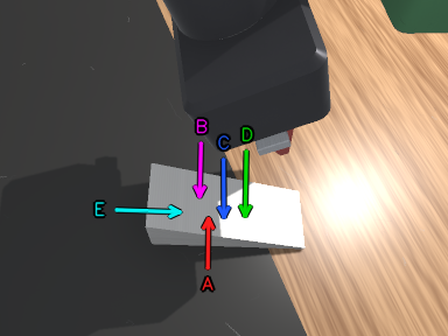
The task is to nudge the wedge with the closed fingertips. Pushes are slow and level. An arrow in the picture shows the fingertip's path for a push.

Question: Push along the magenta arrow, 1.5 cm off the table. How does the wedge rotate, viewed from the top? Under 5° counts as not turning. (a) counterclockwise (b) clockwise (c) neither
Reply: a
